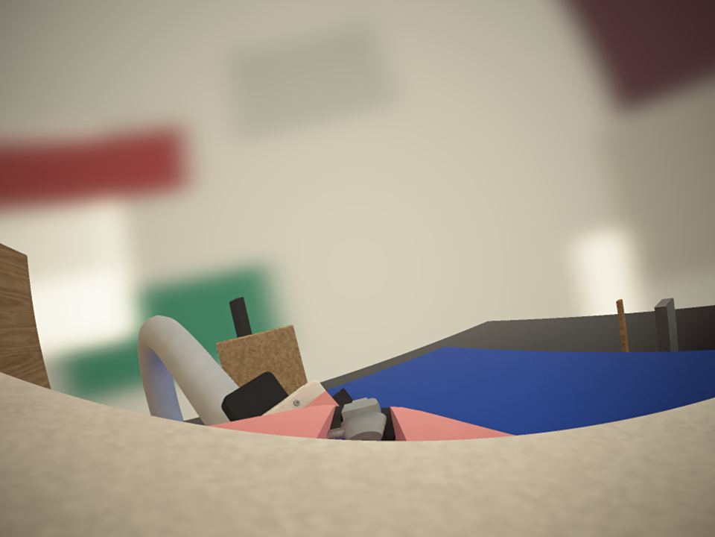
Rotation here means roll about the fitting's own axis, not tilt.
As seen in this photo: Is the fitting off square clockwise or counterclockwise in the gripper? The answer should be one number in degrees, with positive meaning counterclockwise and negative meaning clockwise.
15.4

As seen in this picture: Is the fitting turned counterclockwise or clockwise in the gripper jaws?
Counterclockwise

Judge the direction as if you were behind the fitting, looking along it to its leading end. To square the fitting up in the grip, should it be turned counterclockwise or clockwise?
Clockwise
